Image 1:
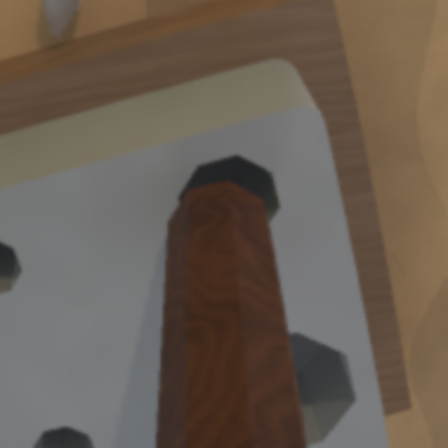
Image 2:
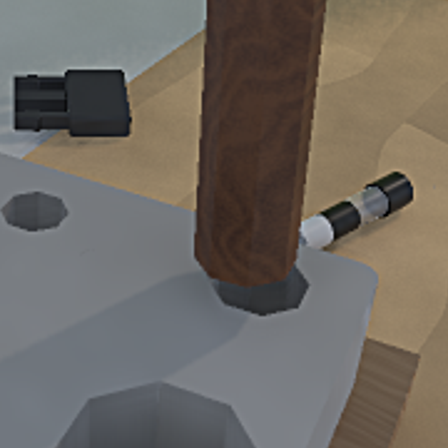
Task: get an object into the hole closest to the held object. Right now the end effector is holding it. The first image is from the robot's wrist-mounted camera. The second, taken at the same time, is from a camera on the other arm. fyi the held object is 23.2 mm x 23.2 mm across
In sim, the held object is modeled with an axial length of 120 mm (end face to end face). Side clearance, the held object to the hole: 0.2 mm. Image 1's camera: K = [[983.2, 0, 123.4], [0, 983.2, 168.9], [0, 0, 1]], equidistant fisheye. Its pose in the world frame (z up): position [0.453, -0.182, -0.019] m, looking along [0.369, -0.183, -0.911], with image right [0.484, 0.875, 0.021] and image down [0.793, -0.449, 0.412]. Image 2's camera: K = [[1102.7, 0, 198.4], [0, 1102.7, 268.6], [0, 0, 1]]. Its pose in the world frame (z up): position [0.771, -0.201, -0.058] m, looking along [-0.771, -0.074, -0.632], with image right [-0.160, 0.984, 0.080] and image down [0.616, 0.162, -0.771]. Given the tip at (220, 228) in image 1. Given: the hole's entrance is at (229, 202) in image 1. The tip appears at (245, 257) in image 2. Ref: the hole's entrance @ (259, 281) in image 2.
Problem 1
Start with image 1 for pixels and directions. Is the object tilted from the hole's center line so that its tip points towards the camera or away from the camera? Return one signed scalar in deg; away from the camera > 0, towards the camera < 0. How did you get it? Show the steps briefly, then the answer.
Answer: If it were straight, the object would be seen about 29° from end-on
It's seen about 25° from end-on
Its rear end leans 29 - 25 = 4° towards the camera, so its tip points away from the camera
So: 4

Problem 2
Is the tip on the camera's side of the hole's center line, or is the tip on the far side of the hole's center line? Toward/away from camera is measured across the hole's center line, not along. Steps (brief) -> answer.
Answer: Image 1: tip at (220, 228), hole at (229, 202)
Image 2: tip at (245, 257), hole at (259, 281)
Let g be the gap along the axis, d the offset away from image 1's camera, and s the offset to the right in image 1
s ≈ -3.7 mm
In image 1 it looks 5.5 mm out along the axis: 0.46 g + 0.89 d + 0.02 s = 5.5
In image 2 it looks 5.3 mm out along the axis: 0.77 g - 0.61 d - 0.17 s = 5.3
Solving: g = 7.8 mm, d = 2.2 mm
So: far side

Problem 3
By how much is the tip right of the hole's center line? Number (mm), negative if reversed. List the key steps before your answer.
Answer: Tip at (220, 228), hole at (229, 202)
Gap along the axis ≈ 7.8 mm
Pushed straight in, it lands at (216, 214)
Its miss has a component of 15.3 px left
Scale that way ≈ 4.1 px/mm
Offset = 15.3 / 4.1 = 3.7 mm
So: -3.7
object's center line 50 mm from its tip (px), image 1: (226, 338)
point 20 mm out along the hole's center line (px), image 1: (239, 241)
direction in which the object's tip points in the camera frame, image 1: [0.06, -0.36, 0.93]
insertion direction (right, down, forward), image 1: [-0.02, -0.41, 0.91]
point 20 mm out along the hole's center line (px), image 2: (268, 217)
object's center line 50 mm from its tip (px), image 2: (261, 66)
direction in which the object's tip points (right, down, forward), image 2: [-0.05, 0.83, 0.56]
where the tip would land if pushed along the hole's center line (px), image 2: (241, 282)
